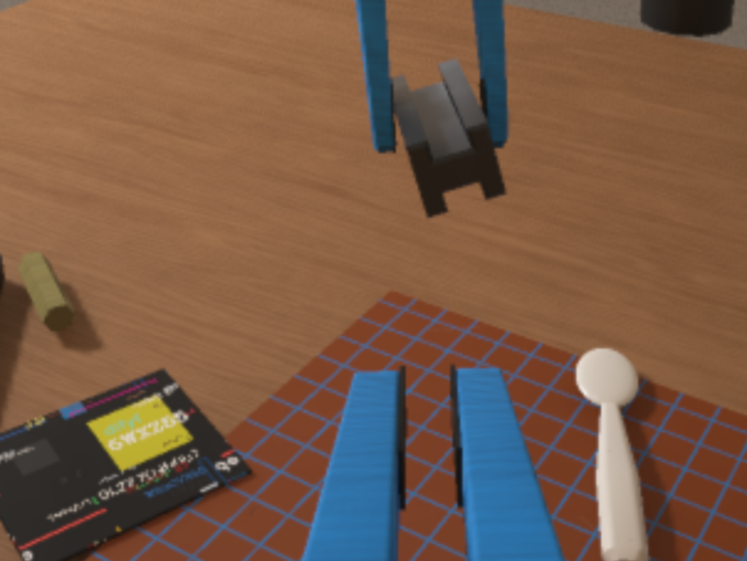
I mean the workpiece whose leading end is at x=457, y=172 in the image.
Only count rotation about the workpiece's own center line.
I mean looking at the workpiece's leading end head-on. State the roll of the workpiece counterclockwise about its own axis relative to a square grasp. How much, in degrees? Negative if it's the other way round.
15

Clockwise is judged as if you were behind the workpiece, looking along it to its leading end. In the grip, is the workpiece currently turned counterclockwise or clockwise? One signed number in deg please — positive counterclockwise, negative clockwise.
-15

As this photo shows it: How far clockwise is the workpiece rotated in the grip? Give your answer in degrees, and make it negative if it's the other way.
-15

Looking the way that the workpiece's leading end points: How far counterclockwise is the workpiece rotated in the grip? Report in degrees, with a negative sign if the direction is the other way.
-15
